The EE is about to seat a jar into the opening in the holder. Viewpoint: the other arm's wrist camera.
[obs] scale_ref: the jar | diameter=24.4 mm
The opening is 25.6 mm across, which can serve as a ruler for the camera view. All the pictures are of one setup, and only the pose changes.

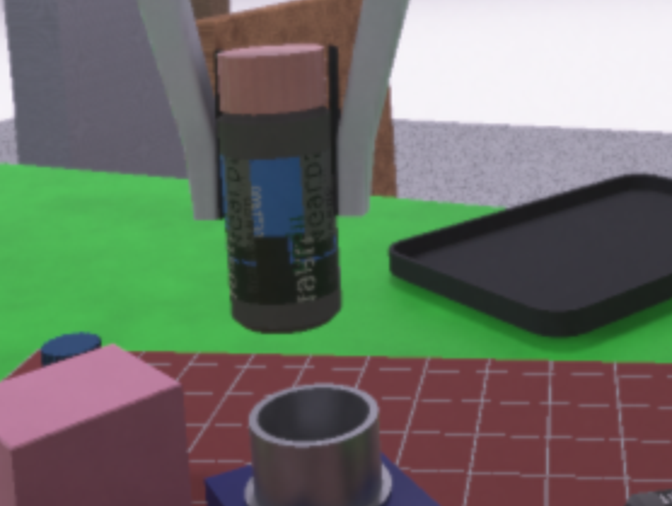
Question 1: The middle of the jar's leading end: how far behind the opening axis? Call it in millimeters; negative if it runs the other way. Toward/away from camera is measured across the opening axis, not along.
-5

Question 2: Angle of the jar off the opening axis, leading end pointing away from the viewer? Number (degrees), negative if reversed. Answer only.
-3

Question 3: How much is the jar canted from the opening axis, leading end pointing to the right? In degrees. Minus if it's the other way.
0

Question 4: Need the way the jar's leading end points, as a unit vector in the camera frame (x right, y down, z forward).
[0.06, 1.00, 0.05]

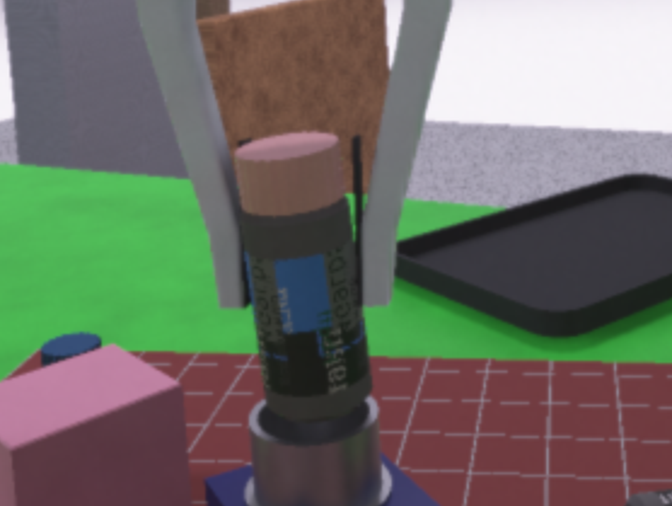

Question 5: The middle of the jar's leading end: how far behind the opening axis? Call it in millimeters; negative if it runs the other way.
-1

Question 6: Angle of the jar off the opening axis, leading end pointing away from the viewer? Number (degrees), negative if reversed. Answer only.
1

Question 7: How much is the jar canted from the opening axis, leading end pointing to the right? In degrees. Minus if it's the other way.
3

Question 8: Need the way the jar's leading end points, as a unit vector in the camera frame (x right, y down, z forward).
[0.12, 0.99, 0.10]

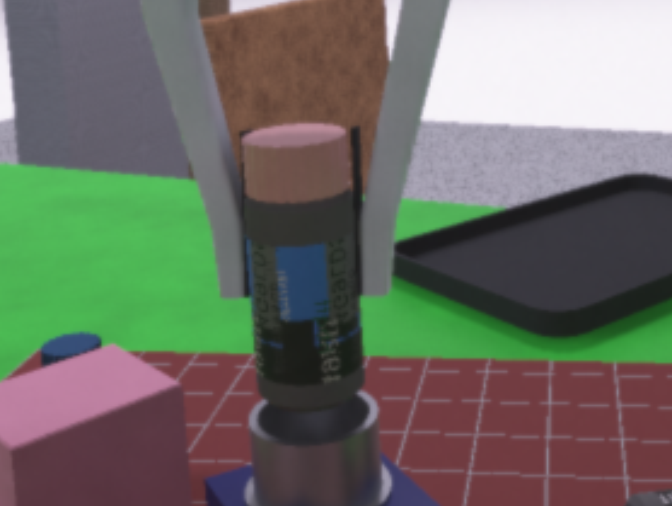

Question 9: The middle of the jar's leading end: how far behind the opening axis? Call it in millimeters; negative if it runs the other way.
0

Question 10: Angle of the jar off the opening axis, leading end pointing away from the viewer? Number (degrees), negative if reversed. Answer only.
0

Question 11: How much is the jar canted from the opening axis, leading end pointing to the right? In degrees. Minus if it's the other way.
0

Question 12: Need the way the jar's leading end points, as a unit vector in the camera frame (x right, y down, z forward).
[0.06, 0.99, 0.09]

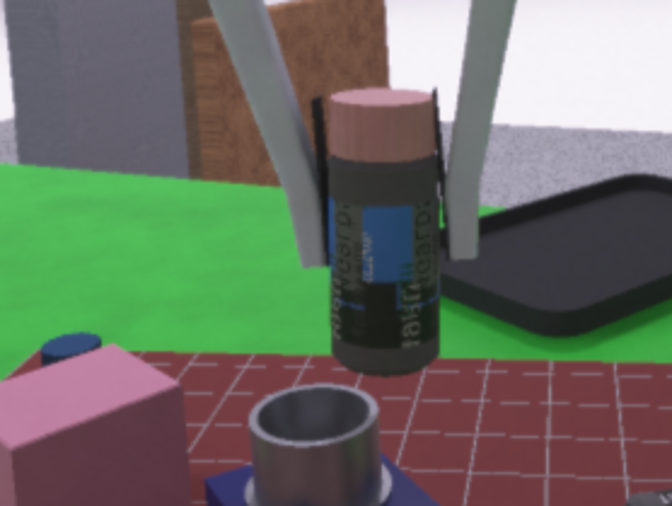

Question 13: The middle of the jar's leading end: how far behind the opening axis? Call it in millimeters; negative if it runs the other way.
-3

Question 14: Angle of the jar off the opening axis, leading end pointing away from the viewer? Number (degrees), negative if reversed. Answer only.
-1

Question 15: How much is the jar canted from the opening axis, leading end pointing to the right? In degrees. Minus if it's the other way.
-3

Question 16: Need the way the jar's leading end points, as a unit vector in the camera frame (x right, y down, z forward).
[0.01, 1.00, 0.07]

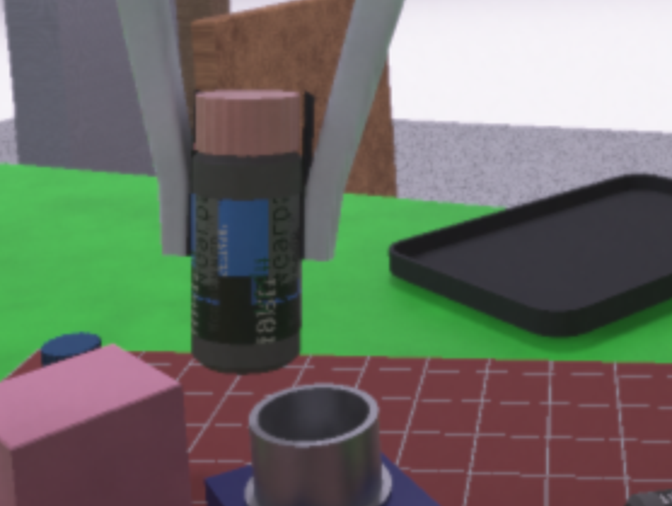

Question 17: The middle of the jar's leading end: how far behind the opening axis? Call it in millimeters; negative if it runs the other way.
-1

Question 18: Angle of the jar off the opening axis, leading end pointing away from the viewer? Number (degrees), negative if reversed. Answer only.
-5

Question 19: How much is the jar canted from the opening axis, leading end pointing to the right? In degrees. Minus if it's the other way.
-4

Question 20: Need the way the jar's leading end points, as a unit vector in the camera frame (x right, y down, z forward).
[0.00, 1.00, -0.01]
